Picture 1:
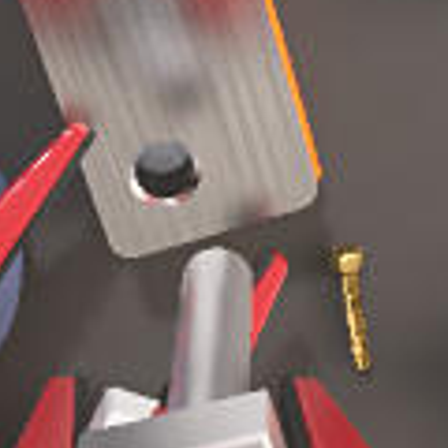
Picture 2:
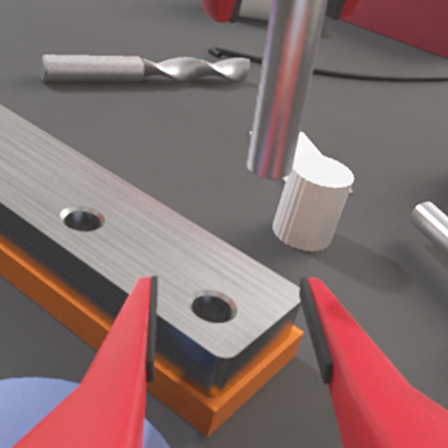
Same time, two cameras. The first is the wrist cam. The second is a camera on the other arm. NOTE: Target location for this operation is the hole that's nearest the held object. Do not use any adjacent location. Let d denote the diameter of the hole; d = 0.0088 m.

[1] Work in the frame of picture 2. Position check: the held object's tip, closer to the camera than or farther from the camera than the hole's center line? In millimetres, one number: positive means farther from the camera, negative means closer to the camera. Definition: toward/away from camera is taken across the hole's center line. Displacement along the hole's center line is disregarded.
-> +3.5
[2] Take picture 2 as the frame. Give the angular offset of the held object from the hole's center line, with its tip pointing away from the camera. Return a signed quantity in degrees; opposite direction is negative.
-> +5
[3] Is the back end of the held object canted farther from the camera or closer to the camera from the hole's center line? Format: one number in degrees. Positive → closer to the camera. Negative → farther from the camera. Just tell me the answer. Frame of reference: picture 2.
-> +5
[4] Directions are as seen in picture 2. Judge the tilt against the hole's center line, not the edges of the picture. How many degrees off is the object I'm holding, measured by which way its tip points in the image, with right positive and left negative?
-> 5°
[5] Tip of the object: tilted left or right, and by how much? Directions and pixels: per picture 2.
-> Right by 5°
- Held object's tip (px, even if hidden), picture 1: (217,277)
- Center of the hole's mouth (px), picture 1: (164,173)
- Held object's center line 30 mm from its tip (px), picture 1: (207,410)
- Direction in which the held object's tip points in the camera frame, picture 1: [0.12, -0.45, 0.88]
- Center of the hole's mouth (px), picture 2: (212,306)
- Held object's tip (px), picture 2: (269,168)
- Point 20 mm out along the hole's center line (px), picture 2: (234,227)
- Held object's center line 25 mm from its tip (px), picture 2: (292,40)
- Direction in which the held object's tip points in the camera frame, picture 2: [-0.07, 0.79, 0.61]
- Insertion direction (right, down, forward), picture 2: [-0.17, 0.81, 0.56]
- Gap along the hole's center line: 32.4 mm
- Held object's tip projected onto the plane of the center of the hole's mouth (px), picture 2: (231,300)
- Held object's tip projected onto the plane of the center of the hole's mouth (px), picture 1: (198,173)
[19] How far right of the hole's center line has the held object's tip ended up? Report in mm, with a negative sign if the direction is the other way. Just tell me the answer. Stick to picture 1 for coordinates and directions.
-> +4.8
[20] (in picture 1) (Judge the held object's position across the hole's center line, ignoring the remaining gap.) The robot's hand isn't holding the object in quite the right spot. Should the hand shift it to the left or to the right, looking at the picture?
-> It should shift it to the left.
